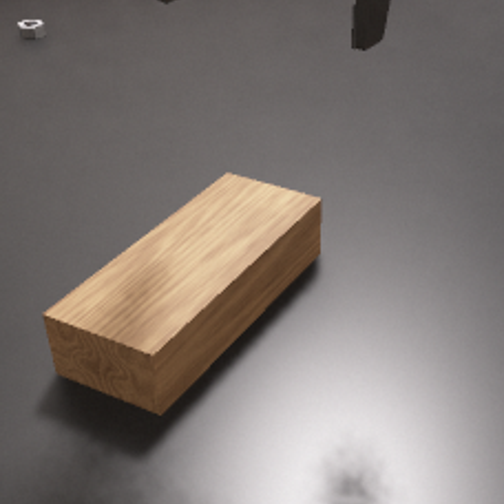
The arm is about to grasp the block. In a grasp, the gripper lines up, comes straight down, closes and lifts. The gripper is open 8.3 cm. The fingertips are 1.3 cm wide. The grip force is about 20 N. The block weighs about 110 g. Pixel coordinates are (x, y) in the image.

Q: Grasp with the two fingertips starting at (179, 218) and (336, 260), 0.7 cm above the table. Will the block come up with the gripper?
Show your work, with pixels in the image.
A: Way in: clear.
The fingers overlap it by 2.2 cm from their tips.
Width at the pads: 4.9 cm
Once gripped, the pads press on it head-on.
Weight: about 110 g
Center of mass: (198, 279), 5.1 cm horizontally from the middle of where it's gripped
The pads can hold that.
Answer: Yes
